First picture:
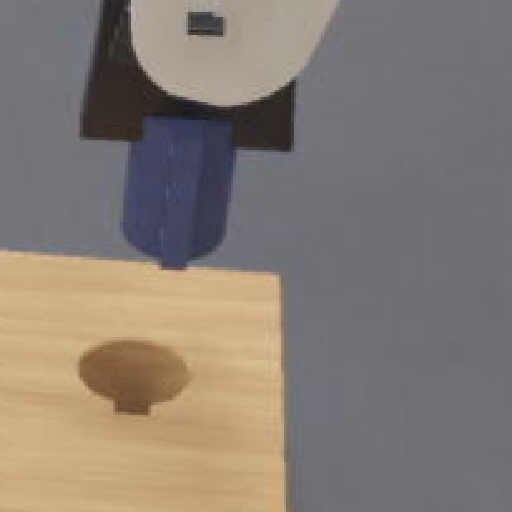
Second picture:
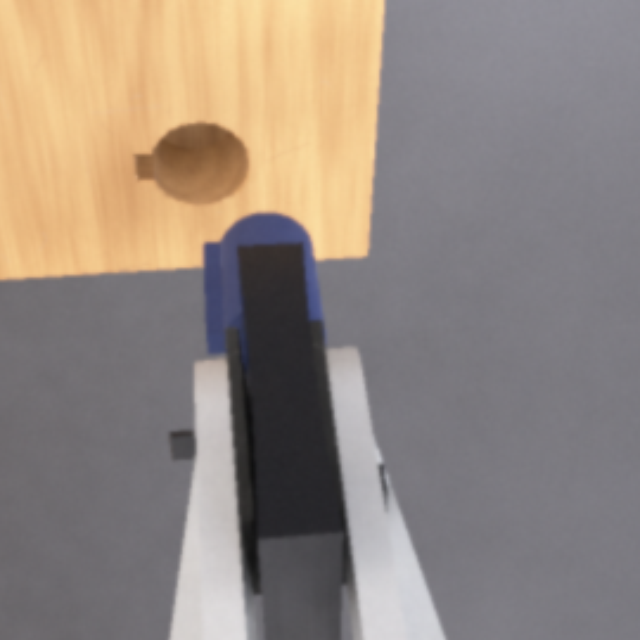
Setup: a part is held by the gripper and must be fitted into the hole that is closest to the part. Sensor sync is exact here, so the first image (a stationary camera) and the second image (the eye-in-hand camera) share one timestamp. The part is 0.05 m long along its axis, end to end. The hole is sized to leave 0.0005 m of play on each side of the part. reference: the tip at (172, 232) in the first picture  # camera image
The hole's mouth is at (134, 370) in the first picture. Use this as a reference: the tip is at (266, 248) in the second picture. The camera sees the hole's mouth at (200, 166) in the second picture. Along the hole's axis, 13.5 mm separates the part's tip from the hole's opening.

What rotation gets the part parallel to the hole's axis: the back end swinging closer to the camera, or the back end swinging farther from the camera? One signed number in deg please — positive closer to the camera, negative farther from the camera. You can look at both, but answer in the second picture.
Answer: 0

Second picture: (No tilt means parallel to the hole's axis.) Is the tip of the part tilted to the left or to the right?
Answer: The tip is tilted to the right.

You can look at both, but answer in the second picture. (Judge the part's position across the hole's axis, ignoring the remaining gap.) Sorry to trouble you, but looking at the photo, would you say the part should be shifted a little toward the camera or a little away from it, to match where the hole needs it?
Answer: toward

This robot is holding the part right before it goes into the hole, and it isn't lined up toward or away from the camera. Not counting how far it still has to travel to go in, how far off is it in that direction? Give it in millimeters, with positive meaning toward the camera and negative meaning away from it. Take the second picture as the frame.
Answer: -3.0 mm
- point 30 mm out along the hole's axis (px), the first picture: (163, 122)
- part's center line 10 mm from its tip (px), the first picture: (182, 151)
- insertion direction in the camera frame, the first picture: [-0.02, 0.79, 0.62]
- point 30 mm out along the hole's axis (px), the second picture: (221, 331)
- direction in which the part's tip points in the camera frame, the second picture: [-0.14, -0.72, 0.68]
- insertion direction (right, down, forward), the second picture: [-0.19, -0.71, 0.67]
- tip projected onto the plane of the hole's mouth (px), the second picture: (253, 180)
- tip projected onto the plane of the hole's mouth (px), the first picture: (159, 338)
